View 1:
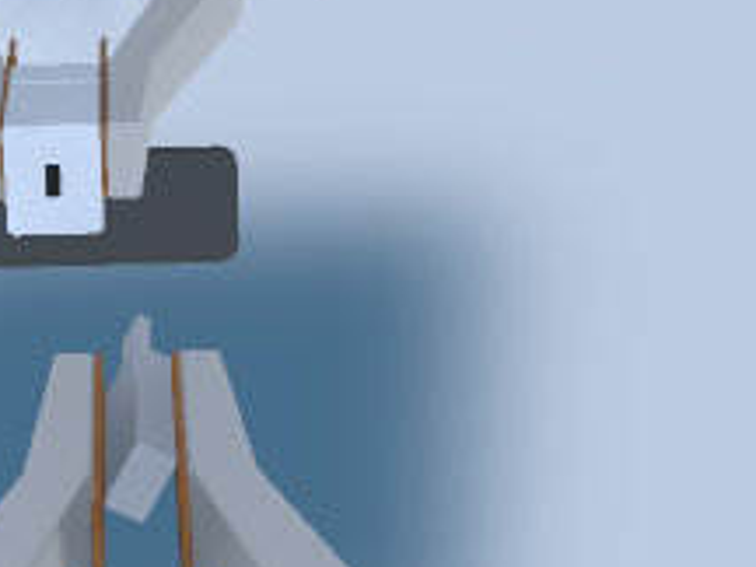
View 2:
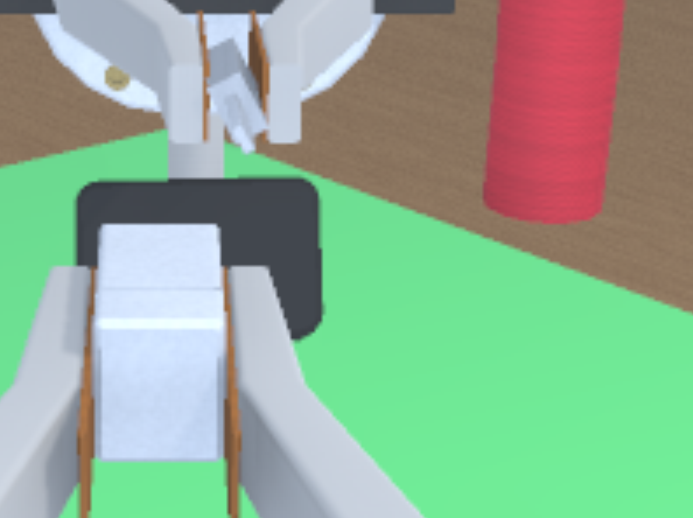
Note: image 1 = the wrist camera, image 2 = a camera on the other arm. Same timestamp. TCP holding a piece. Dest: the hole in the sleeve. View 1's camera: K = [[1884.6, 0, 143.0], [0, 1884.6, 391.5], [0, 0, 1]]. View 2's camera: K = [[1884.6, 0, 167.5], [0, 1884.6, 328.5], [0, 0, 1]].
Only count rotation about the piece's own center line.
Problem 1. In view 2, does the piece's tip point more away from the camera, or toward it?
Toward
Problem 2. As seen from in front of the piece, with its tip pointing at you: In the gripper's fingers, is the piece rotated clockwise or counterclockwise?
Counterclockwise
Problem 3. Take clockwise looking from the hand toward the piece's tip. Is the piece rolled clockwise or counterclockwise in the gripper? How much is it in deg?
Clockwise, 28°
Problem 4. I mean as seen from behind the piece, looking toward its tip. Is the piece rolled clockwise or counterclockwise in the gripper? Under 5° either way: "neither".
Clockwise
